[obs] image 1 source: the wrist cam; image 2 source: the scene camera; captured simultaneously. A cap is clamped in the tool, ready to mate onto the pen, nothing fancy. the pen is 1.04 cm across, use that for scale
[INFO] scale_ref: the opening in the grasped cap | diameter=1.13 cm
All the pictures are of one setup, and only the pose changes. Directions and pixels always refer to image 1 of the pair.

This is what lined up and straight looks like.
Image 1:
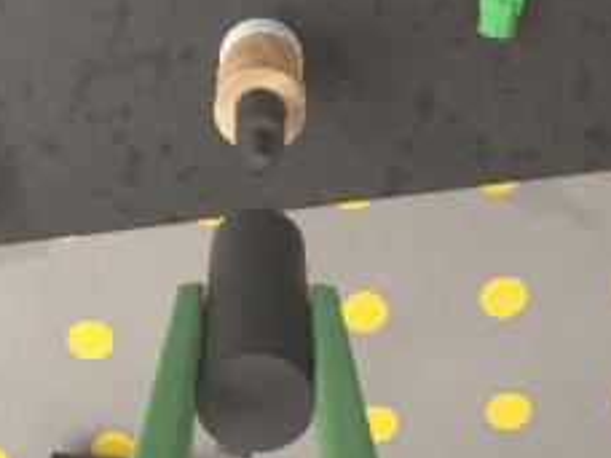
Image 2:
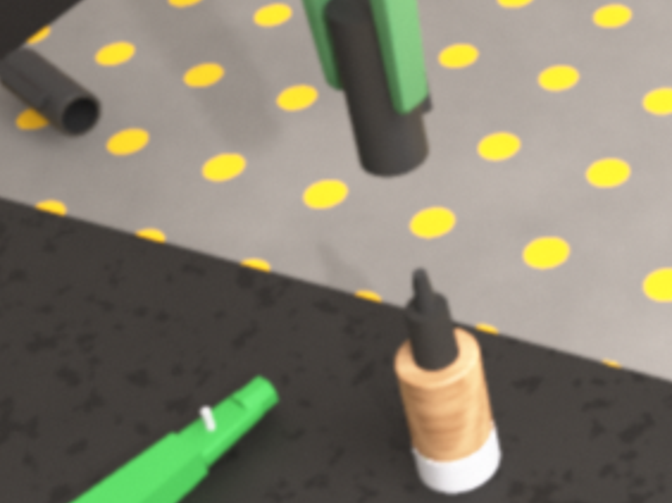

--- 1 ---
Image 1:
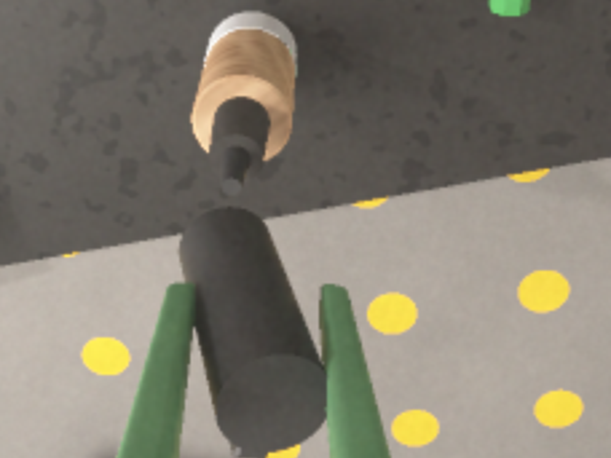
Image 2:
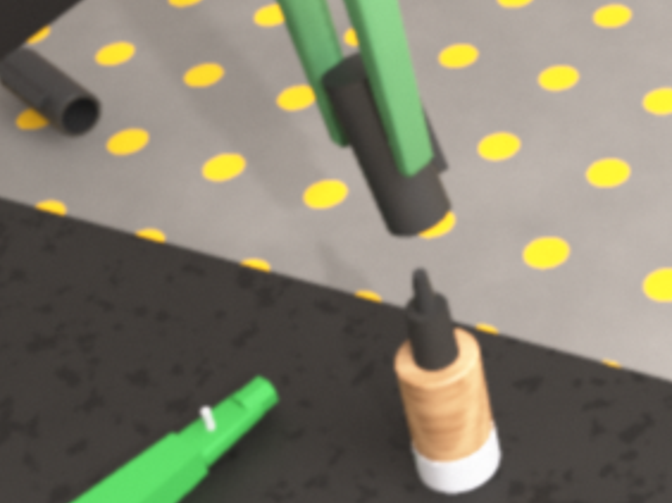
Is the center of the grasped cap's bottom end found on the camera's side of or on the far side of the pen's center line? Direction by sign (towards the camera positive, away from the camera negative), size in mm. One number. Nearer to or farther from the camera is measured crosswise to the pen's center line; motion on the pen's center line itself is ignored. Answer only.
-3.1
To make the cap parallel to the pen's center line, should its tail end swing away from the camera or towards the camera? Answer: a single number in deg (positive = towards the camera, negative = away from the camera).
-4
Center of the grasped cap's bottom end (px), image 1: [225, 247]
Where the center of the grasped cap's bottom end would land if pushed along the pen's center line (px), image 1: [232, 204]
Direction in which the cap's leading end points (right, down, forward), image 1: [-0.19, -0.38, 0.90]
